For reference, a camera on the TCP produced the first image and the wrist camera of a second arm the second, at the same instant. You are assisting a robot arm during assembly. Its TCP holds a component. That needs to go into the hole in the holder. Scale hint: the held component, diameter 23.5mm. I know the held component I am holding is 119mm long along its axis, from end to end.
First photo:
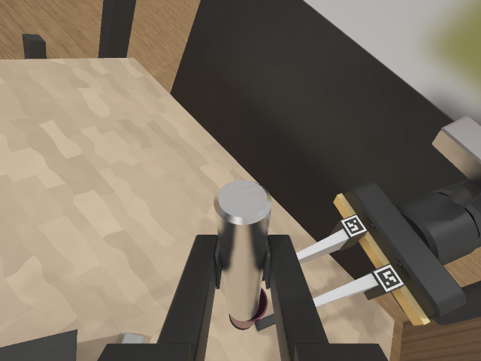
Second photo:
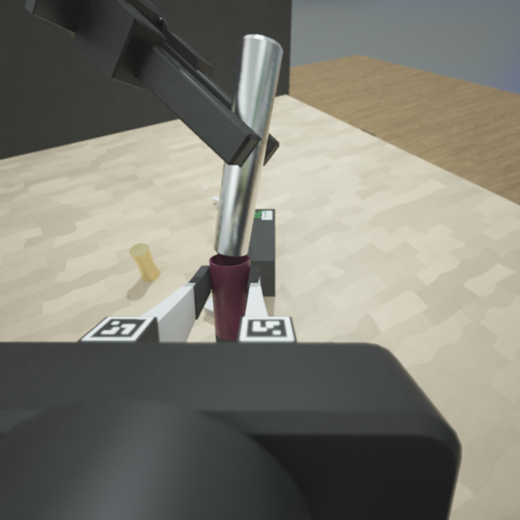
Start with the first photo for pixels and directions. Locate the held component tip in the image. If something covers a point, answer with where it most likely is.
(242, 304)
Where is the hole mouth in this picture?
(250, 301)
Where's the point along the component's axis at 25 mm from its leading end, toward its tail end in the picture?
(242, 290)
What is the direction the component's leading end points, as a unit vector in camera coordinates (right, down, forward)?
[0.00, 0.72, 0.70]
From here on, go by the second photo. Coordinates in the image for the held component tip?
(229, 252)
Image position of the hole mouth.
(229, 258)
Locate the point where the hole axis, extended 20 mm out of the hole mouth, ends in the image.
(228, 229)
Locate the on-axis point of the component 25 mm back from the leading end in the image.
(235, 216)
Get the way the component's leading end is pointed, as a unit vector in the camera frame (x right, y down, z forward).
[-0.18, 0.92, 0.36]
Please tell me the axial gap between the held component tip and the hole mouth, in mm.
2.4
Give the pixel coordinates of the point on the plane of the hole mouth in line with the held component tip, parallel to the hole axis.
(229, 255)
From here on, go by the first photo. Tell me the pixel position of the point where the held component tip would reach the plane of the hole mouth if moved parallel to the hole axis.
(242, 304)
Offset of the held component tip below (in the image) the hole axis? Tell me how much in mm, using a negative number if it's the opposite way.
2.5
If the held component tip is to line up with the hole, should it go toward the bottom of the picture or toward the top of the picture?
up
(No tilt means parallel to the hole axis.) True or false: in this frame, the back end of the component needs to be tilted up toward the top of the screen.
False
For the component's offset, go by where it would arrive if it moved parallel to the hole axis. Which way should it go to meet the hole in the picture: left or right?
Right
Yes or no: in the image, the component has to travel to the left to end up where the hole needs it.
No
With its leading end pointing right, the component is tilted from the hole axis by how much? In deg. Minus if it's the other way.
4
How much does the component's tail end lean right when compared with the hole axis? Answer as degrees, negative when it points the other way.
-4
